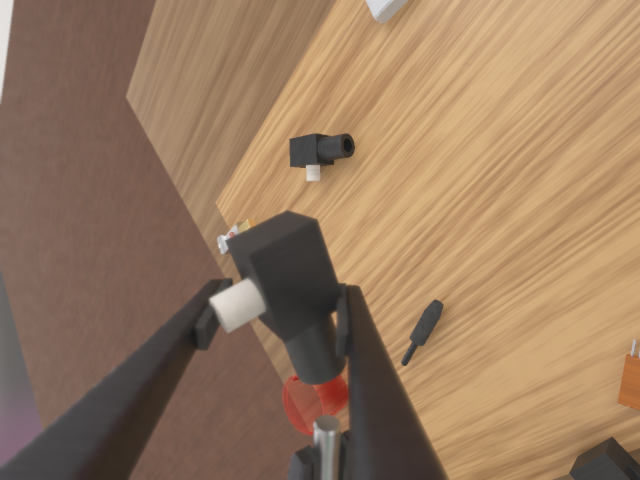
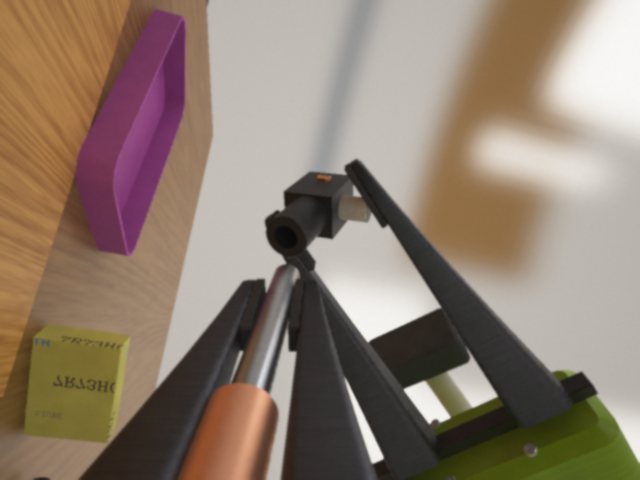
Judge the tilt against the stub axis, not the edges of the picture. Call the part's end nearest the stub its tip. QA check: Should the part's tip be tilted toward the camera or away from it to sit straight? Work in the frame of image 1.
The tip should be tilted 4° toward the camera.
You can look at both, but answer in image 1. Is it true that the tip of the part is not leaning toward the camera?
Yes
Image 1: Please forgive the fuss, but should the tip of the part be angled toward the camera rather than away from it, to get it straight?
Yes
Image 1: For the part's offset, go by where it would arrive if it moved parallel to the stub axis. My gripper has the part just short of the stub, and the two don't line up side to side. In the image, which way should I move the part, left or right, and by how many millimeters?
Right, 2.1 mm
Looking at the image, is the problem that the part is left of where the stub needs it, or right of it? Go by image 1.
It's left of it.
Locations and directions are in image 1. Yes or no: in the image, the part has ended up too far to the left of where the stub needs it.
Yes
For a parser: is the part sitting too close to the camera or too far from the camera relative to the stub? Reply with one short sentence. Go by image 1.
It is too far from the camera.
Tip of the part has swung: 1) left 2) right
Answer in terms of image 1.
2
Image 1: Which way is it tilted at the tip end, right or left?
right
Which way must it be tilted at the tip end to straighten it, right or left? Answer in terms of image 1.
left
